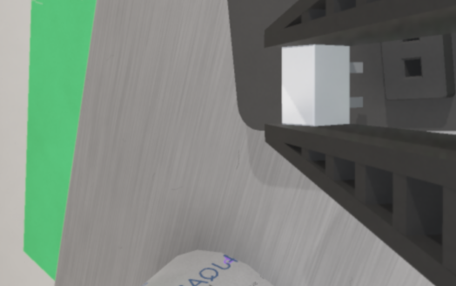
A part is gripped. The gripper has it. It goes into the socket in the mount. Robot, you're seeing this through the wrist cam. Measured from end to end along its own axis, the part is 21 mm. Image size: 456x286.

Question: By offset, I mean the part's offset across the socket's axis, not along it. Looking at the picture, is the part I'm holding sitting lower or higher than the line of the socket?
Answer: lower

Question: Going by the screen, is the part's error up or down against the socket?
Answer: The error is down on the screen.

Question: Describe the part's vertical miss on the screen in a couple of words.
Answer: Too far down

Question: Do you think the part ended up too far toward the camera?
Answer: No

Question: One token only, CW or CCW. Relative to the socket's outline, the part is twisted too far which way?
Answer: CW

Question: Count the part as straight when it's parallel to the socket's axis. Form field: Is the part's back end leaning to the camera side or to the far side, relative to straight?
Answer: The back end leans 3.1° to the far side.

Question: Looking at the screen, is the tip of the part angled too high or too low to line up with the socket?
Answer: Too low

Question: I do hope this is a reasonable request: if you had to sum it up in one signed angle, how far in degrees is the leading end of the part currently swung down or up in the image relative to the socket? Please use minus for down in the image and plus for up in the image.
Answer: -5.0°
